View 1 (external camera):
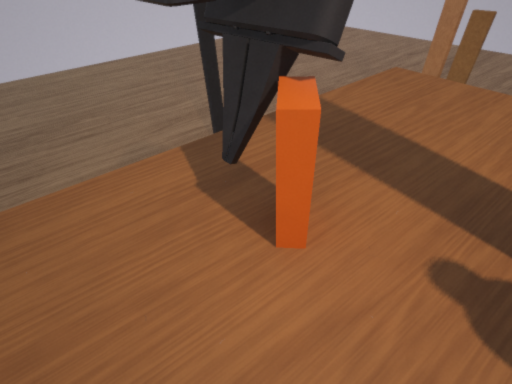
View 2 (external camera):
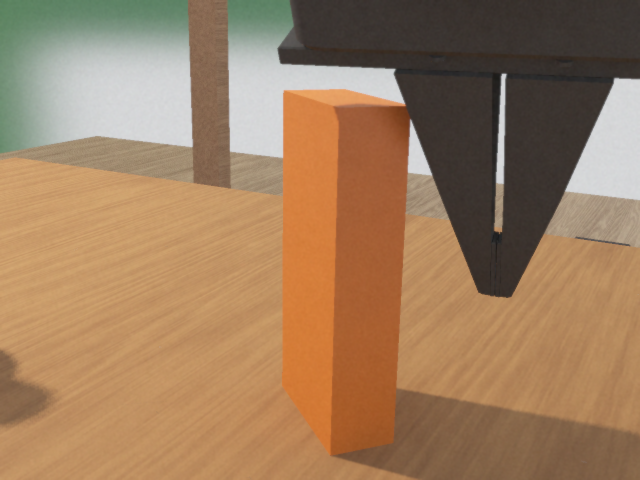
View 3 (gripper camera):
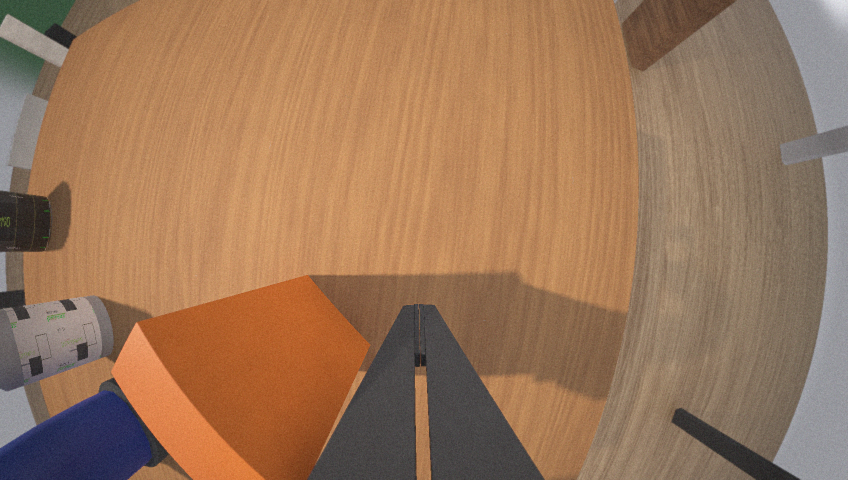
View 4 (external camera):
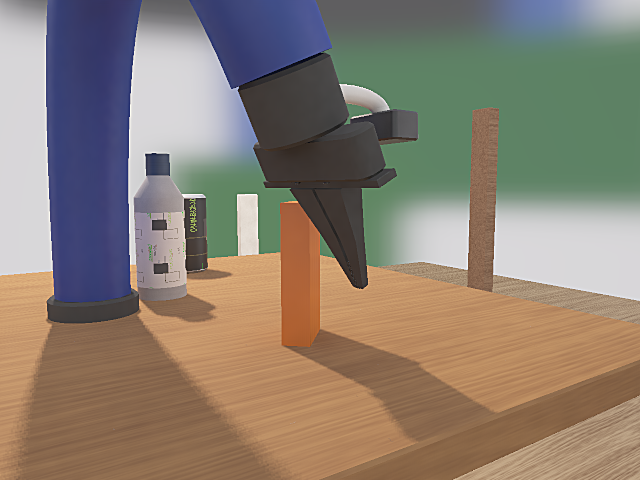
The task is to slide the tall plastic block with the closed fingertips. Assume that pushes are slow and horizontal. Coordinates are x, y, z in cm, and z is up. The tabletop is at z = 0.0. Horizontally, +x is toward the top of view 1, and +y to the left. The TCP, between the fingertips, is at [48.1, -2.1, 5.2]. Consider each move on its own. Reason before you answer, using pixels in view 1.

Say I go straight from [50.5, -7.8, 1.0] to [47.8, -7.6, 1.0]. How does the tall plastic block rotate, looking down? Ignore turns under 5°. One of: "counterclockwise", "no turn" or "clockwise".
Center of mass: [293, 169]
Path: [290, 180] to [291, 198]
The line of the push goes through the center of mass.
That leaves almost no lever to turn it.
Answer: no turn

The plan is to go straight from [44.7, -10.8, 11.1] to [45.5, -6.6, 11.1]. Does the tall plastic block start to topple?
Center of mass: [293, 169]
Path: [352, 108] to [284, 106]
The push is 11.1 cm up, and the edge of the base is 1.2 cm past the center of mass.
Tipping takes table friction over about 0.1, and most tables have more.
Answer: Yes.

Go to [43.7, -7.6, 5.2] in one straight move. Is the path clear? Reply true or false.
Path of the gripper's tip: [229, 162] to [298, 193]
Height above the table: 5.2 cm to 5.2 cm
After 0.3 cm, a finger hits the tall plastic block at [279, 76].
Answer: false
